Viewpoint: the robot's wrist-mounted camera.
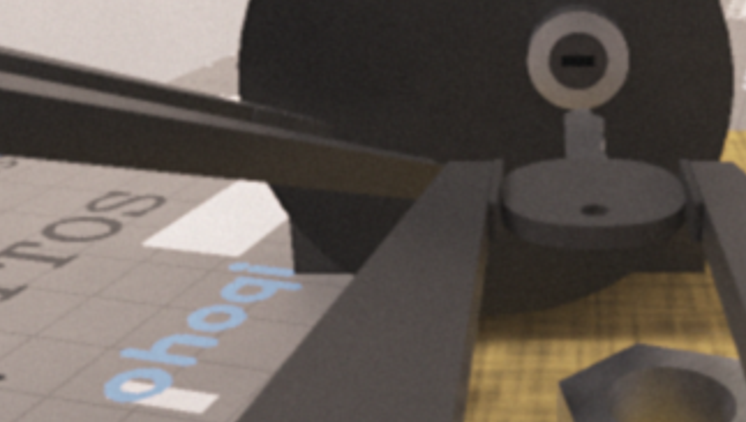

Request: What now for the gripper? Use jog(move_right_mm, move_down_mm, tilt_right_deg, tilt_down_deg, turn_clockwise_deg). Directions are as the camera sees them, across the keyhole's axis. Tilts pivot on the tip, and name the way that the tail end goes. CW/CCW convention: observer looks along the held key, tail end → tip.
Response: jog(0.0, 0.0, 0, 0, 0)
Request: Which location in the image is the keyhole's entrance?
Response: (578, 61)
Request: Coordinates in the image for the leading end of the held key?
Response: (583, 115)
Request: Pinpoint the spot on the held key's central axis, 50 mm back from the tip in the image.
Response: (594, 227)
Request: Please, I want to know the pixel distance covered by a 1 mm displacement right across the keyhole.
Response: 4.7
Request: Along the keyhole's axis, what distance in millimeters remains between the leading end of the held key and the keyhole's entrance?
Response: Hard to tell from nearly end-on: about 32 to 55 mm. A side view would settle it.
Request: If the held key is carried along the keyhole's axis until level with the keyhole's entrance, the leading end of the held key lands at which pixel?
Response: (578, 61)
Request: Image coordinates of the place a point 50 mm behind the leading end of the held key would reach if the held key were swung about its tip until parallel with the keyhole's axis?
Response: (594, 227)
